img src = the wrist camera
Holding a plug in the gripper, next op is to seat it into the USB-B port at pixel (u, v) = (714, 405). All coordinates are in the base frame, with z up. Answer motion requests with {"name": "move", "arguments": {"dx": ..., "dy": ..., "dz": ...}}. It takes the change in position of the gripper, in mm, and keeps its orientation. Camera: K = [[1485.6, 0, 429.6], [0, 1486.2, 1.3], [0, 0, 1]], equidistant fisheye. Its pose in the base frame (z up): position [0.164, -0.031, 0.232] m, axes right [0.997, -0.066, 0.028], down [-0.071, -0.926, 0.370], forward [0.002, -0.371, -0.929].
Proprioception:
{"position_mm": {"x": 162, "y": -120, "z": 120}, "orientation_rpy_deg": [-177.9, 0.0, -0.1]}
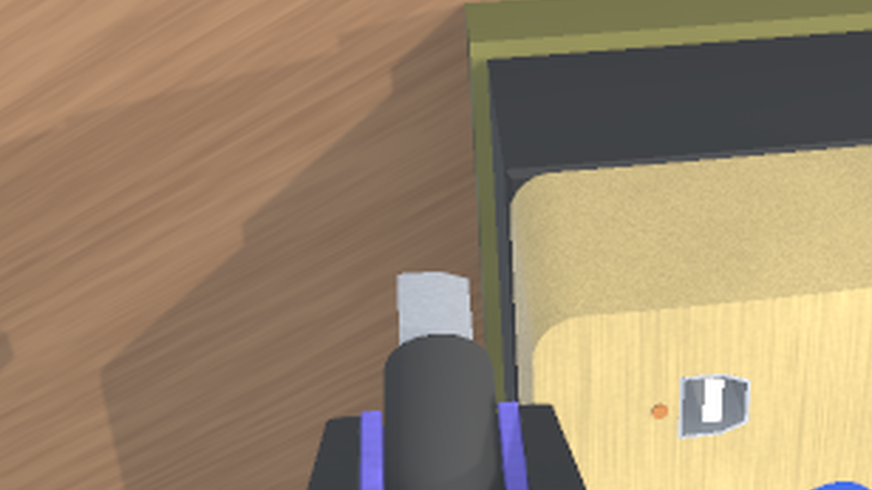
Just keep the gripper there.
{"name": "move", "arguments": {"dx": 0, "dy": 0, "dz": 0}}
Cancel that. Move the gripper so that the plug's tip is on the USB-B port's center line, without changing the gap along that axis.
{"name": "move", "arguments": {"dx": 33, "dy": -24, "dz": 0}}
